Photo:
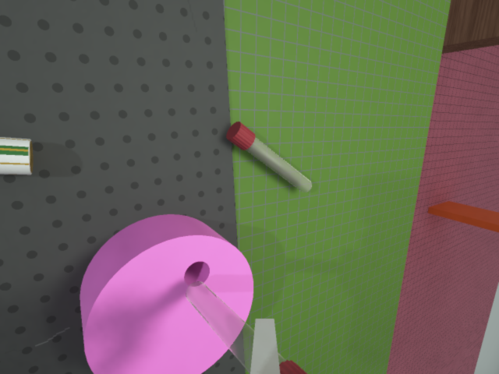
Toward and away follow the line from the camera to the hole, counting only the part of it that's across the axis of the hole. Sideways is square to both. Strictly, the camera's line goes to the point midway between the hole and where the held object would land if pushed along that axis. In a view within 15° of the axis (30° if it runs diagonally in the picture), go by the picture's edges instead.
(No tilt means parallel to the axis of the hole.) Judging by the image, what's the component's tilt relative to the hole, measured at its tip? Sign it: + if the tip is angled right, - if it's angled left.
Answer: -4°
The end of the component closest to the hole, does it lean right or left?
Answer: It leans left.
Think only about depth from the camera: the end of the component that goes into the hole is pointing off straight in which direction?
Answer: Away from the camera
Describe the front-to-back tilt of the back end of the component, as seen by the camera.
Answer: Leaning toward the camera
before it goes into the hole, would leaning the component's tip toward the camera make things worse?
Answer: no
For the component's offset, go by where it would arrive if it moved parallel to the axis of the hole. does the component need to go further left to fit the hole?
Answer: no
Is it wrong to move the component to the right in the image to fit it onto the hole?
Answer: No
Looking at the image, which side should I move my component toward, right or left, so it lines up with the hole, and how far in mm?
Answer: Right, 5.3 mm
